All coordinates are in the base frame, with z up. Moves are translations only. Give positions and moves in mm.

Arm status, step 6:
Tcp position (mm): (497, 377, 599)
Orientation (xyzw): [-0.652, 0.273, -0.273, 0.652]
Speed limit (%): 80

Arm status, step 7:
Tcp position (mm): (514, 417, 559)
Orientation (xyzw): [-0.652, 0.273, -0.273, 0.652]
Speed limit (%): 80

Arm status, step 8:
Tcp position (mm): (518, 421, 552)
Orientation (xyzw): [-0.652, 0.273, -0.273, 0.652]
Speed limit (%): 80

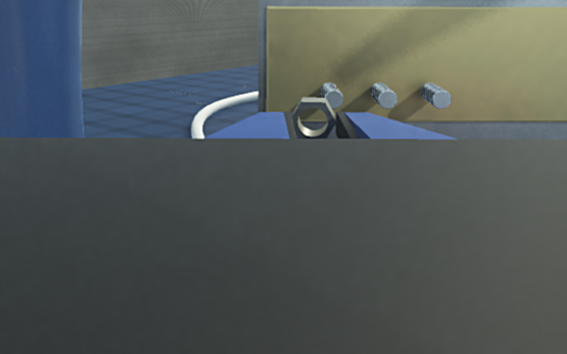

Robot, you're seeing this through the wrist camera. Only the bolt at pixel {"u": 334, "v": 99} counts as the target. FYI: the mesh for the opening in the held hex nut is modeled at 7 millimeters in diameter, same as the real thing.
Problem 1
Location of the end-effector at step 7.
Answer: (514, 417, 559)
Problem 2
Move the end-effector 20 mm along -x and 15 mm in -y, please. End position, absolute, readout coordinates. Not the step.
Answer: (498, 406, 552)
